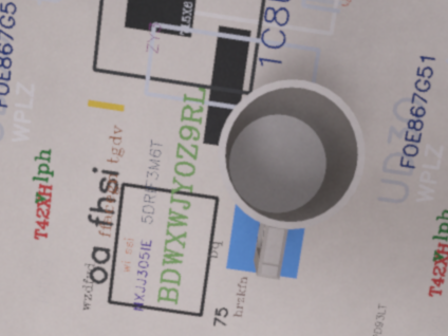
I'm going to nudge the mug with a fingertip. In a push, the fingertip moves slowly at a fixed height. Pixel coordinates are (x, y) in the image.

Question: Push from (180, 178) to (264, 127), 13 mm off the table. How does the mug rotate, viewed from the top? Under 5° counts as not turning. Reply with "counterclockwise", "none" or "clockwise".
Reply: clockwise
